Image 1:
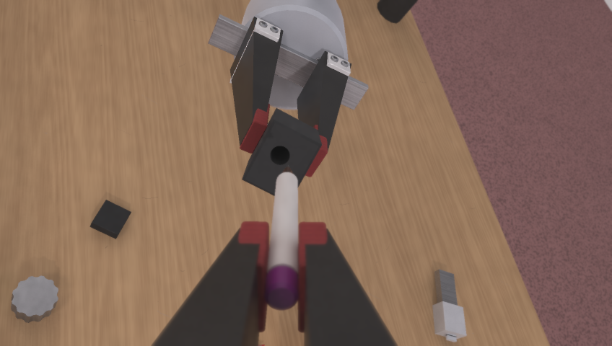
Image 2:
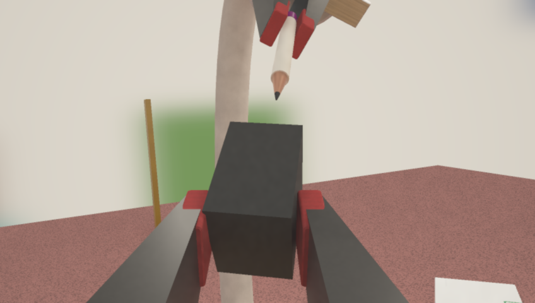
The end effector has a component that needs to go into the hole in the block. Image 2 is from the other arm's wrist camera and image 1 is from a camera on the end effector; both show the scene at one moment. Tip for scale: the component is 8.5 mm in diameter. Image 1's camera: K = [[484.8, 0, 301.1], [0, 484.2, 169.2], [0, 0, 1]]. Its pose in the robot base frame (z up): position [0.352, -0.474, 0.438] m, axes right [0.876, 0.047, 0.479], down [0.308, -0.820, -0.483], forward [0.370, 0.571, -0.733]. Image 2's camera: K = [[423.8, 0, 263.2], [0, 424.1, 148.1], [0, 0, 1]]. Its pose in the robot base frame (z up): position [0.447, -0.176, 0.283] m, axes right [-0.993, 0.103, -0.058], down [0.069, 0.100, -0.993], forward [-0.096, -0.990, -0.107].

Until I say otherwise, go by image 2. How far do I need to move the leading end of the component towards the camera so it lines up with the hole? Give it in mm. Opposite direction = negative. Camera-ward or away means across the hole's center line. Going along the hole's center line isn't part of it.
-3
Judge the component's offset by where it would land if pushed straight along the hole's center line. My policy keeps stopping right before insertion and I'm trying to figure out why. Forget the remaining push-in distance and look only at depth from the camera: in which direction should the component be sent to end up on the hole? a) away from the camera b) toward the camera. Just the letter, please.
a
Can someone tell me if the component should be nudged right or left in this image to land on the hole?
It should be nudged right.
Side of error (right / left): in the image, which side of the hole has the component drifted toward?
Left
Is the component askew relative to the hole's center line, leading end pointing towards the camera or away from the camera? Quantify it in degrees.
6° towards
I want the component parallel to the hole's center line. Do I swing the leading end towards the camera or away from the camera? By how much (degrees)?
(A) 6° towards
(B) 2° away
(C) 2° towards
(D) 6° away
D
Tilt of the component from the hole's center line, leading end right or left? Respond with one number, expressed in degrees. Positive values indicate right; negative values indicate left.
1
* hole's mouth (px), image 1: (279, 155)
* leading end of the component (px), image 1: (287, 165)
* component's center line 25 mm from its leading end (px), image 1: (286, 188)
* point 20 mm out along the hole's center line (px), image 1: (278, 165)
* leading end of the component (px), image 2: (276, 99)
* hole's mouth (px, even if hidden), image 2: (274, 149)
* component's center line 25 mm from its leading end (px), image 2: (281, 71)
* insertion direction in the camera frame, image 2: [-0.15, 0.68, -0.71]
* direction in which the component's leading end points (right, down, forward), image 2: [-0.11, 0.61, -0.78]
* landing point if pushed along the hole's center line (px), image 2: (267, 142)
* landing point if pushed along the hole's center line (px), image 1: (288, 151)
